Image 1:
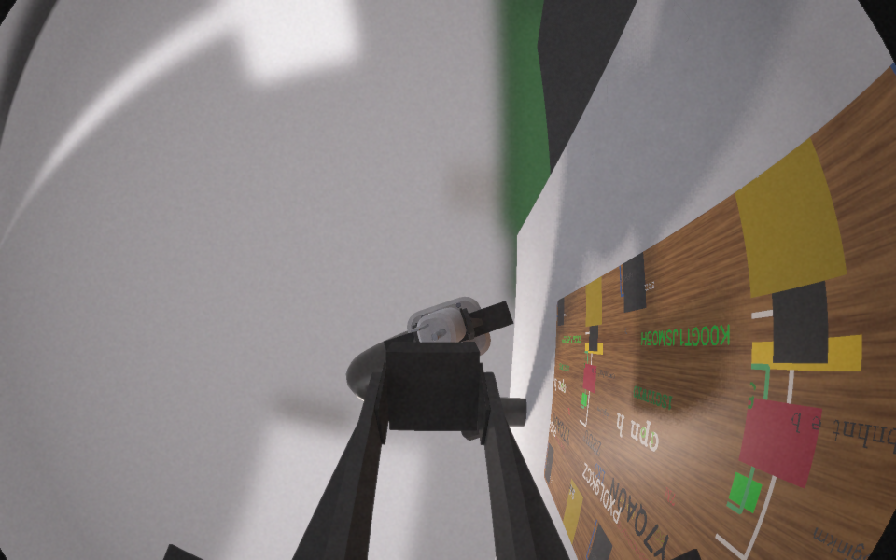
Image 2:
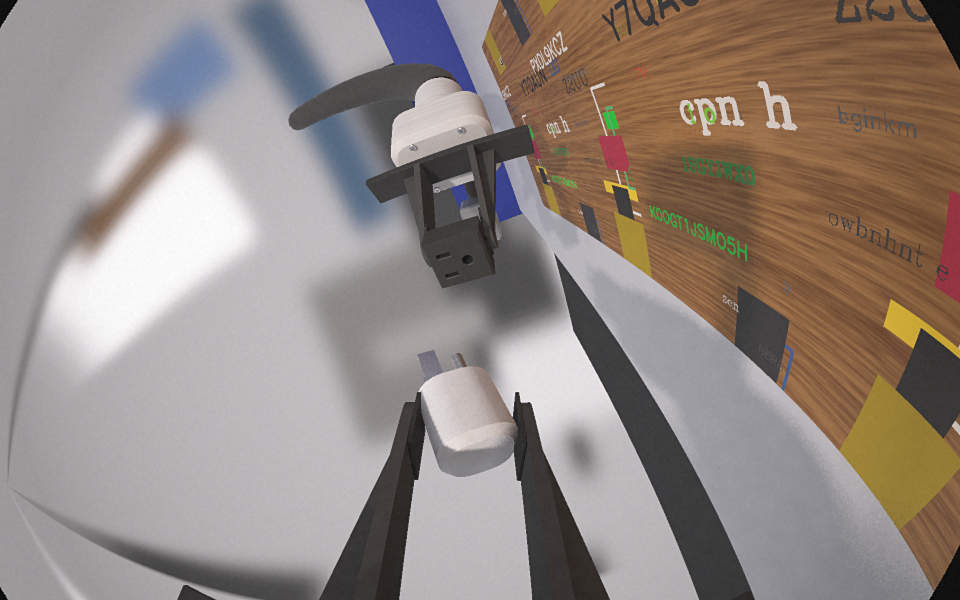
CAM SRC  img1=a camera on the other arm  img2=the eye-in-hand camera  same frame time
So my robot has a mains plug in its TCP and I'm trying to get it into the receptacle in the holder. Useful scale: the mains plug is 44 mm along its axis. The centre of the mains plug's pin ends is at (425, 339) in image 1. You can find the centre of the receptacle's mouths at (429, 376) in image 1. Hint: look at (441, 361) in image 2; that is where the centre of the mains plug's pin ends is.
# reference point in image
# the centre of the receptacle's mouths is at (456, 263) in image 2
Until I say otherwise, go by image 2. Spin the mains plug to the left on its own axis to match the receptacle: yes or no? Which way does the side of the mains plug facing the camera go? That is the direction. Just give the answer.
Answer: yes

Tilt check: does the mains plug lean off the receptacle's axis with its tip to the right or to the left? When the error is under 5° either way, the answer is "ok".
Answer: left

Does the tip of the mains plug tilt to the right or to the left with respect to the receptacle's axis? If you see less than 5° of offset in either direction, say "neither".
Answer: left

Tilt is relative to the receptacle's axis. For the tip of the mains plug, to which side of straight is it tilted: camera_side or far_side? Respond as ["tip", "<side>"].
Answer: ["tip", "far_side"]

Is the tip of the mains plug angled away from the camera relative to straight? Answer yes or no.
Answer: yes

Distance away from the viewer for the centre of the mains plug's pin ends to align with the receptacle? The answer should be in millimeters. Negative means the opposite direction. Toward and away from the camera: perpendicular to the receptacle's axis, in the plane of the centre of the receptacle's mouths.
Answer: -2
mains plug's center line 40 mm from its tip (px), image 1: (447, 326)
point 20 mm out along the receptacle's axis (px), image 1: (430, 361)
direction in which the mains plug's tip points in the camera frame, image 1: [-0.35, 0.07, -0.94]
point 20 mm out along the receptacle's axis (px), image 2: (455, 286)
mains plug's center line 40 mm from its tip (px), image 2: (477, 447)
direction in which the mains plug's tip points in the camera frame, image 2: [-0.33, -0.54, 0.77]
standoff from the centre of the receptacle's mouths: 65 mm
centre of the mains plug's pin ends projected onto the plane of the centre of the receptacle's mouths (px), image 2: (449, 265)
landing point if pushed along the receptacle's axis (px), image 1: (419, 375)

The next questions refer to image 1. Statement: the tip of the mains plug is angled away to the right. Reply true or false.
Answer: false

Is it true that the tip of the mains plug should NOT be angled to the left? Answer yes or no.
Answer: yes
